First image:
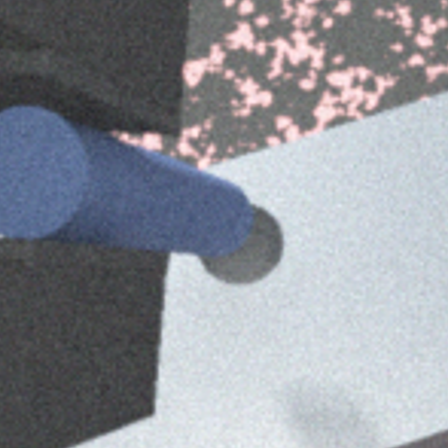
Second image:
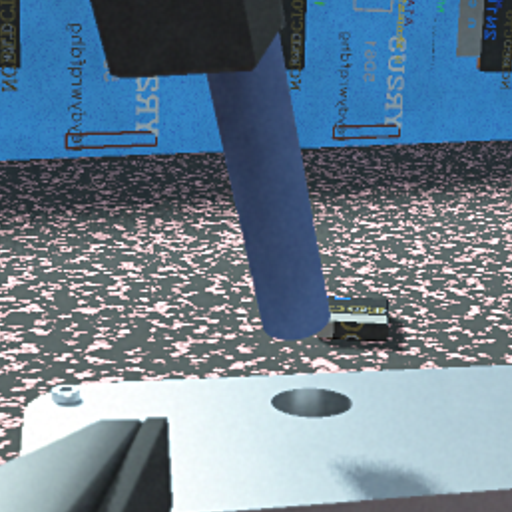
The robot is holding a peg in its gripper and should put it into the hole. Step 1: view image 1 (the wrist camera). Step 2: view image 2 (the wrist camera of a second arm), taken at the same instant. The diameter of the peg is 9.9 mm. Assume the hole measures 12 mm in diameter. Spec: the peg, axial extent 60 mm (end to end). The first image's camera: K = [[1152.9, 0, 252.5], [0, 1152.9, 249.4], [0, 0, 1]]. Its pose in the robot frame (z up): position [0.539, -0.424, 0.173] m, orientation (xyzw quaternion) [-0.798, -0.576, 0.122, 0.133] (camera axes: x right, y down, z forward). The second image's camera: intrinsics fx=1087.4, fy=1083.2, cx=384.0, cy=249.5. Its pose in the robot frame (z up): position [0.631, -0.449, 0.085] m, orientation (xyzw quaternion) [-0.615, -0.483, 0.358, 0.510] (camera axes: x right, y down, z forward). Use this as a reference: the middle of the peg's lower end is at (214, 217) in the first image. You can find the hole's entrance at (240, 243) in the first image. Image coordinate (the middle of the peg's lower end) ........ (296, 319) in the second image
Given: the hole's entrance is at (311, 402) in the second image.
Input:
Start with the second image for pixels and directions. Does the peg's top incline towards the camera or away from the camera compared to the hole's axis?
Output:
Towards
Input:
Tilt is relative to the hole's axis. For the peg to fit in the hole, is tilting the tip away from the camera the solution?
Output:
No
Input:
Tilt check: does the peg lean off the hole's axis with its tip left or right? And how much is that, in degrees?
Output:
Right, 11.0 deg
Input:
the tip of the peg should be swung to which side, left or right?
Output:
left
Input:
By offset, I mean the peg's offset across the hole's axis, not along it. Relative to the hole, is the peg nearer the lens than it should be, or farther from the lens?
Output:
Nearer
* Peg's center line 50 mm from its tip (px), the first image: (72, 184)
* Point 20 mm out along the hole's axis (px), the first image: (231, 183)
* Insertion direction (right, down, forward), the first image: [0.04, 0.35, 0.94]
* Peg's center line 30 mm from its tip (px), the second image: (258, 132)
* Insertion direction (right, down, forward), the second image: [-0.05, 0.97, 0.22]
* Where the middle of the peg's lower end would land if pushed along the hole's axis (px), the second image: (293, 404)
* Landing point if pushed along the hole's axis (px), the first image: (221, 253)
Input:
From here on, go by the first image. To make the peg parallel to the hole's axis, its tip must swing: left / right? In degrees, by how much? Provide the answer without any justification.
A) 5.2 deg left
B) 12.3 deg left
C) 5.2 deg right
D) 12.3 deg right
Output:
B
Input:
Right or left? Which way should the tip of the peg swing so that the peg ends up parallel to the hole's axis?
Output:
Left
